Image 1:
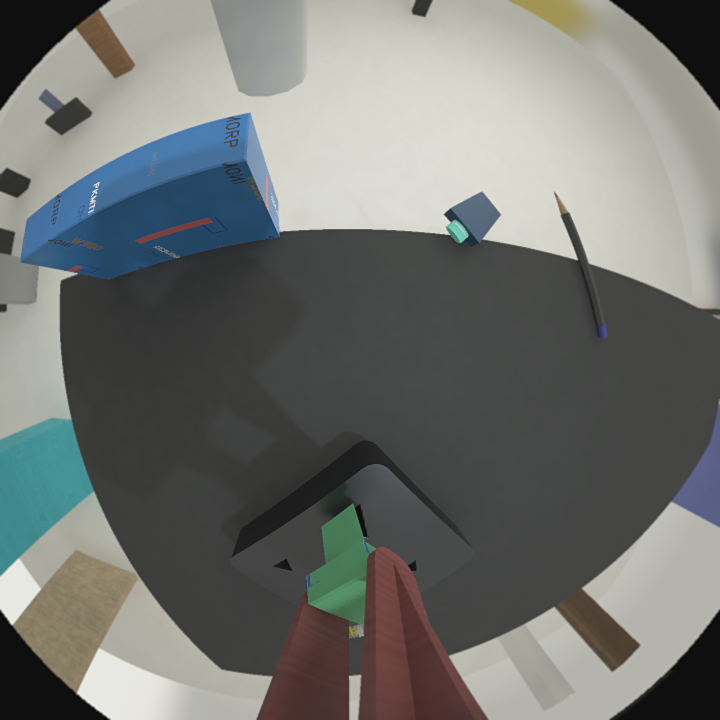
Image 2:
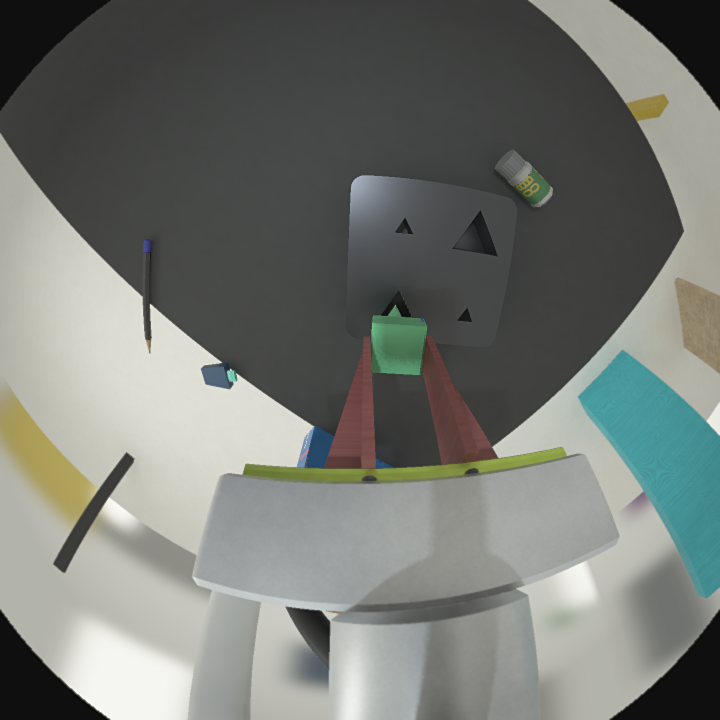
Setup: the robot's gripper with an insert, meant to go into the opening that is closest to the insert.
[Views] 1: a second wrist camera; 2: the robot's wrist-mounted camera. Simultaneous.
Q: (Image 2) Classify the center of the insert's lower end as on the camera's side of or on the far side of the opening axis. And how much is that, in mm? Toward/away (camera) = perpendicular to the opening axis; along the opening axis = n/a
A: Far side, 6.0 mm
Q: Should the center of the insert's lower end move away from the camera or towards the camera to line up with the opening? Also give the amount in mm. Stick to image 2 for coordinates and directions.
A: Towards, 6.0 mm
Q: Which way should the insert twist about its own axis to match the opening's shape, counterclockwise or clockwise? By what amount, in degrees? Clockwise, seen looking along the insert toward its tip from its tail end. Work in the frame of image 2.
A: Clockwise, 1°
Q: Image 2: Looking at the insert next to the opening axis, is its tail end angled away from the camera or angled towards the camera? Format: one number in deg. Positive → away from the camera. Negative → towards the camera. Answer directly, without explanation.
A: -2
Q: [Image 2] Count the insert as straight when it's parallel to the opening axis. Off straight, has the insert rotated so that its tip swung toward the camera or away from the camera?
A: Away from the camera
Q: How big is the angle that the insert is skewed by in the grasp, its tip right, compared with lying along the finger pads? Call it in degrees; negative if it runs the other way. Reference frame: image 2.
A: +4
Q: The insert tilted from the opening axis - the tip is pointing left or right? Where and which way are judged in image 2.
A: Right
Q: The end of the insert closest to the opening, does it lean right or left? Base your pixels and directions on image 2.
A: It leans right.
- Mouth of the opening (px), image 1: [350, 525]
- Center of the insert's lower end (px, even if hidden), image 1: [345, 520]
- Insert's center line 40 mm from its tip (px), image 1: [360, 580]
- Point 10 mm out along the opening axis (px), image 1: [352, 537]
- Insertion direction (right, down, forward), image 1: [-0.14, -0.11, 0.98]
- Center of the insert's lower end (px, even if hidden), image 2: [394, 321]
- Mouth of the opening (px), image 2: [397, 310]
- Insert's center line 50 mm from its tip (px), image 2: [397, 349]
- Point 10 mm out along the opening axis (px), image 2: [398, 315]
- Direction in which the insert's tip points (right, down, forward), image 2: [0.08, -0.44, 0.90]
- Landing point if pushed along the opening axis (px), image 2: [393, 319]
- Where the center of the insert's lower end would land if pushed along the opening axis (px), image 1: [344, 516]
